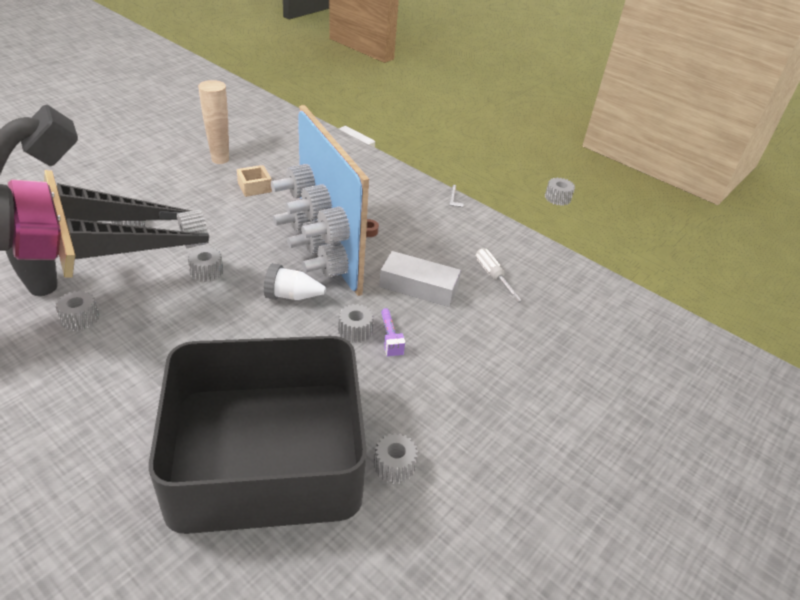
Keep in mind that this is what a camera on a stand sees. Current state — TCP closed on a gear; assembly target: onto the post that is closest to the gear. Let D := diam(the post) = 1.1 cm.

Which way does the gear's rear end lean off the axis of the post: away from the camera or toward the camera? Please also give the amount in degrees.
0.0°
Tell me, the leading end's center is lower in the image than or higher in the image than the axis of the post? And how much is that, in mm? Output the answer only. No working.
0.0 mm
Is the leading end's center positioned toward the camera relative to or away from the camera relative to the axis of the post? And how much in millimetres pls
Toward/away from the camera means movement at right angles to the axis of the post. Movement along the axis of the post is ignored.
Hard to tell from this view: probably between 7.0 mm toward and 7.0 mm away. A closer look or another angle would help.
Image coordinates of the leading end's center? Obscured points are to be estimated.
(203, 226)
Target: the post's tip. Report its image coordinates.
(287, 208)
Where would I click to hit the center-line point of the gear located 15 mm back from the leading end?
(186, 230)
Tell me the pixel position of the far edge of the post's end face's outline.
(286, 208)
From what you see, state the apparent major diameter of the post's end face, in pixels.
12 px
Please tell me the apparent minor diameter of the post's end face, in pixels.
3 px
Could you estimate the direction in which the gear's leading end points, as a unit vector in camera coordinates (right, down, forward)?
[0.88, -0.26, 0.40]
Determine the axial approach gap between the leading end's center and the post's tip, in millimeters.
78.4 mm
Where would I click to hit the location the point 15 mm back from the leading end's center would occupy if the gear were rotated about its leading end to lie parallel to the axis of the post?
(186, 230)
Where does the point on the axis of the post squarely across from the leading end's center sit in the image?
(203, 226)
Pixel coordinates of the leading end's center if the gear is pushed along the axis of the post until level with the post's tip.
(287, 208)
